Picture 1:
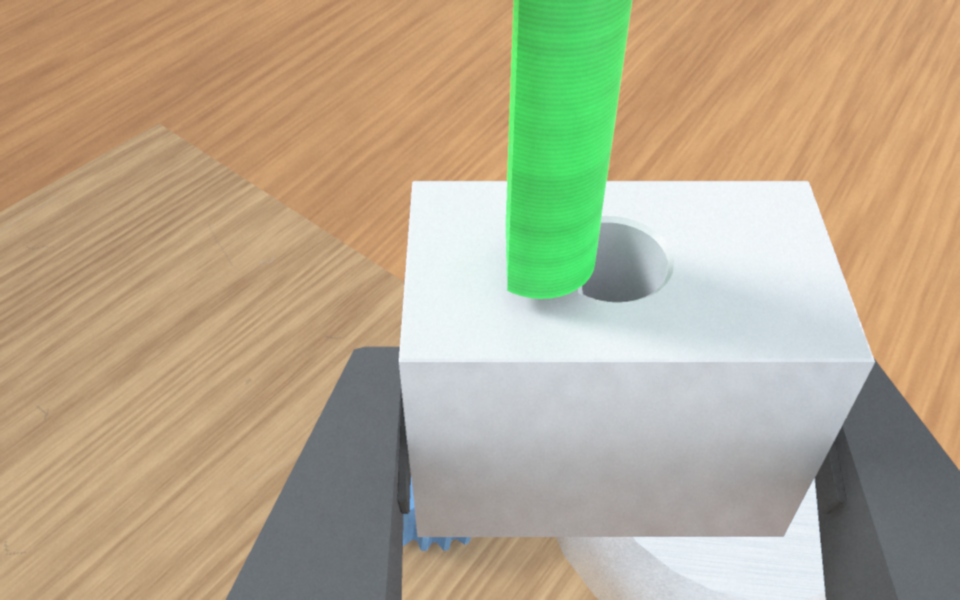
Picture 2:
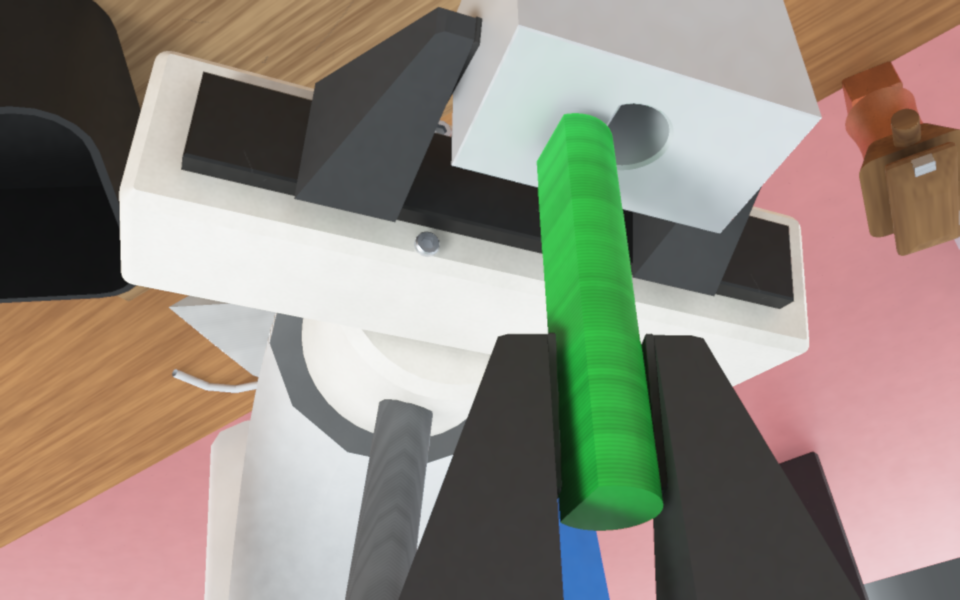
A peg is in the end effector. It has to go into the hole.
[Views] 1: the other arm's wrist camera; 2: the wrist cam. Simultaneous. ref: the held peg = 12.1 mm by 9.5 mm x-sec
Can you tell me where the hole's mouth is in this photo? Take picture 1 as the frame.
(612, 257)
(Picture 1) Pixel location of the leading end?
(538, 257)
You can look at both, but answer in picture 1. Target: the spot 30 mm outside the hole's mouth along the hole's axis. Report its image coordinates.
(650, 10)
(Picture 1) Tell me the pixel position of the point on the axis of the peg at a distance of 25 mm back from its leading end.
(553, 52)
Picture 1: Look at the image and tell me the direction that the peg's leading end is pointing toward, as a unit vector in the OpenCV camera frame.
[-0.01, 0.67, 0.74]
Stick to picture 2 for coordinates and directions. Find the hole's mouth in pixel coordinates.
(627, 138)
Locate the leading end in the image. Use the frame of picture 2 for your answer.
(571, 144)
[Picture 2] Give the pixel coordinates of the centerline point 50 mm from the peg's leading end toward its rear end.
(601, 454)
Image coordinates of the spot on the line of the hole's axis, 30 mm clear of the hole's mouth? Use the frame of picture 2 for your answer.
(650, 301)
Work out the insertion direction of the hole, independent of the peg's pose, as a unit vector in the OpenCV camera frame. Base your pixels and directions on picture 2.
[0.00, -0.80, 0.59]
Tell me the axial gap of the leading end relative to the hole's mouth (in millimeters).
2 mm
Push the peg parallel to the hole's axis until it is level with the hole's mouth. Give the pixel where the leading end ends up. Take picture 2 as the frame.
(570, 133)
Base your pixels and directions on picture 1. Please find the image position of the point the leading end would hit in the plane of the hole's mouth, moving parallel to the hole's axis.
(537, 271)
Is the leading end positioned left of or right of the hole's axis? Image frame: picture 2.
Left
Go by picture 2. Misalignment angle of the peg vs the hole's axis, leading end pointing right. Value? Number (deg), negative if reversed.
0
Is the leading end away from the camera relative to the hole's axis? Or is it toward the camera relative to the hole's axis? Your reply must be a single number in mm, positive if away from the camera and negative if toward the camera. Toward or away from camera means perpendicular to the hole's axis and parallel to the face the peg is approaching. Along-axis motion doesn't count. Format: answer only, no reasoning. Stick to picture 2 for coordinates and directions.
-2
